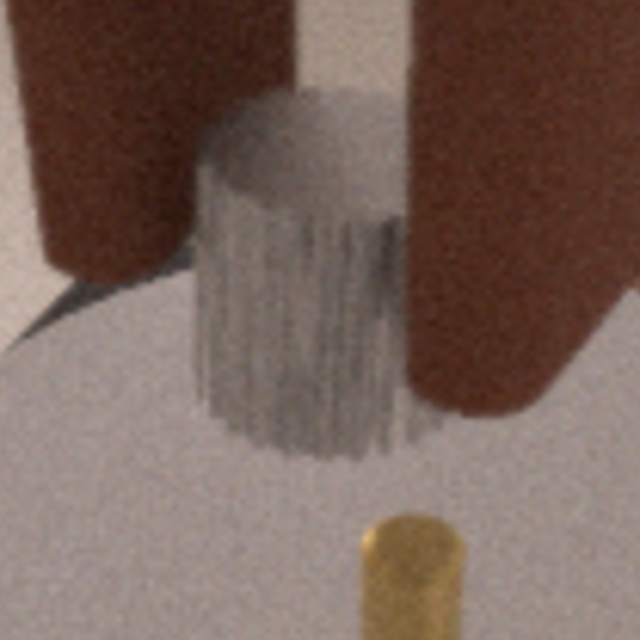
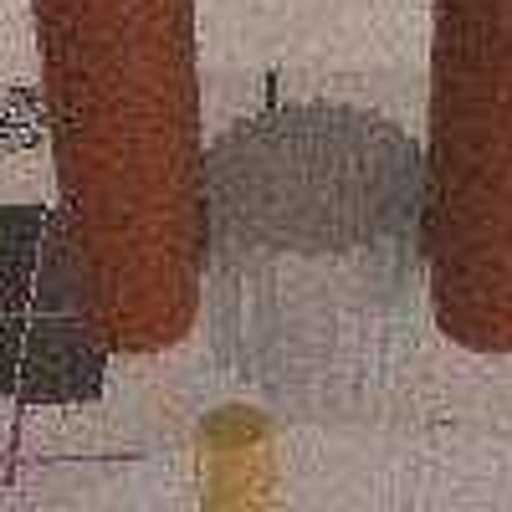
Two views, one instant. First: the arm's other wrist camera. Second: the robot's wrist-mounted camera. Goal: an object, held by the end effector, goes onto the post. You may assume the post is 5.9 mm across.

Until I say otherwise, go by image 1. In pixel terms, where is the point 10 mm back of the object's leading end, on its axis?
[337, 226]
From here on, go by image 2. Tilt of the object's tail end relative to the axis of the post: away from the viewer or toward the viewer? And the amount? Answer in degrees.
toward, 8°
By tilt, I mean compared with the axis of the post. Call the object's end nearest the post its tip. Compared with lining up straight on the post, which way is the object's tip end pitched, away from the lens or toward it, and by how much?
Away from the lens, 8°
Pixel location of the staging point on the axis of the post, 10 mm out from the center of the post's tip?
[227, 319]
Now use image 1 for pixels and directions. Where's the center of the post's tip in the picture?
[413, 543]
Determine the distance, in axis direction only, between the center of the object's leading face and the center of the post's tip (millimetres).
9 mm
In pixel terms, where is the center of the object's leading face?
[328, 383]
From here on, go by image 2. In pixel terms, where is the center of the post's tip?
[233, 425]
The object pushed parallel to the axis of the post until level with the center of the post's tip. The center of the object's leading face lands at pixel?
[315, 429]
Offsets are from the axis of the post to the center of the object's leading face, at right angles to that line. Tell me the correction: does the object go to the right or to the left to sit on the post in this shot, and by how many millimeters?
To the left, 6 millimeters
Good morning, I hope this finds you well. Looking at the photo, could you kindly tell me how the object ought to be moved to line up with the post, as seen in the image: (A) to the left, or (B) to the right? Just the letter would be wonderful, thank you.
A
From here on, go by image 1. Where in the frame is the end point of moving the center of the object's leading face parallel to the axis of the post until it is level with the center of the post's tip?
[330, 502]
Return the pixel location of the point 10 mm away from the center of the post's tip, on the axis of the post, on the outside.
[417, 415]
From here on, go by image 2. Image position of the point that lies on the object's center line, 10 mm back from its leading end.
[314, 226]
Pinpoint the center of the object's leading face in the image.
[314, 330]
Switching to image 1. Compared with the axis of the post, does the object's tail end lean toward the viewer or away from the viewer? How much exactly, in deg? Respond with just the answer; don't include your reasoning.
away, 7°
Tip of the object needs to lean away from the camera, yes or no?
Yes
